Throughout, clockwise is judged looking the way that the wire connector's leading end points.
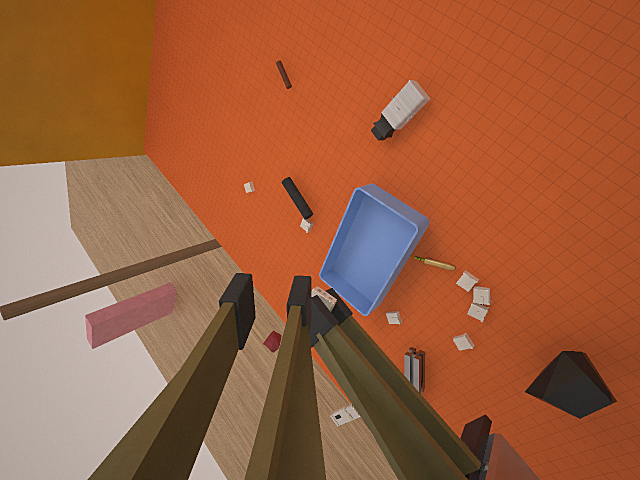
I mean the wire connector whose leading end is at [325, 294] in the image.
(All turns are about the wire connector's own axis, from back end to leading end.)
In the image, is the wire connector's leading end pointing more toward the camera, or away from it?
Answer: toward
